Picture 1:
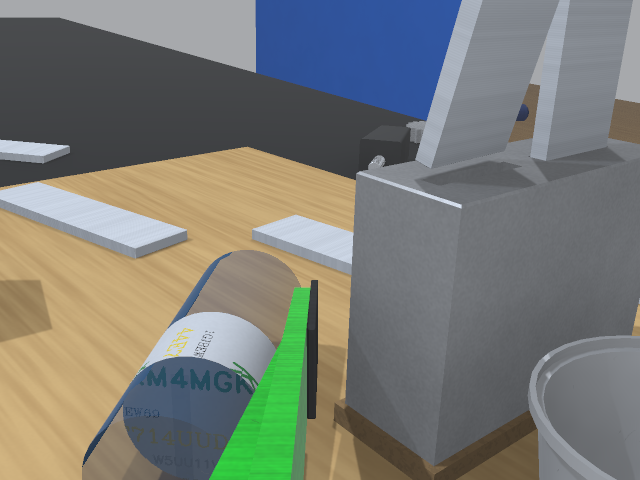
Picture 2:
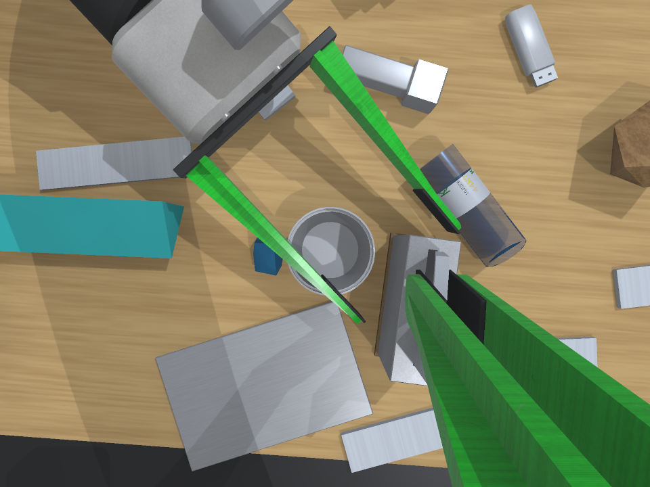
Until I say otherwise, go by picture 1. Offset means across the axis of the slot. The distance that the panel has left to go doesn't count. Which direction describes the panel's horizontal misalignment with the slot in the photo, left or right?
Left

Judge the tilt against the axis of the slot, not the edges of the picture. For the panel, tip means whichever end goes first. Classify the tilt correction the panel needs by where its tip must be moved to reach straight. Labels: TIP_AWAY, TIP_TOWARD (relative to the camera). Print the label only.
TIP_TOWARD

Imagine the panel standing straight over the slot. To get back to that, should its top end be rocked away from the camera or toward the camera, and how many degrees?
Away from the camera, 8 degrees.

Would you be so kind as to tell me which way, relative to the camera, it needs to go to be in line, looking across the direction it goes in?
Toward the camera

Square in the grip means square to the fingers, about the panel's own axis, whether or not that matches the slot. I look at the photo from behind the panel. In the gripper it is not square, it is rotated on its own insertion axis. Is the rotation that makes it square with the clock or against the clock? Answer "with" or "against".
against

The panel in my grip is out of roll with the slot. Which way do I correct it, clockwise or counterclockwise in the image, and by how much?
Clockwise, by 4°.

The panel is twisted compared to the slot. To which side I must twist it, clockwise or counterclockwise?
Clockwise

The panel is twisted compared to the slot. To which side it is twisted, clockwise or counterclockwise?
Counterclockwise

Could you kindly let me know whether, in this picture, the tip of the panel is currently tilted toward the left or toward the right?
The tip is tilted toward the left.

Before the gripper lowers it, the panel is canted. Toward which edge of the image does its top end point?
Right
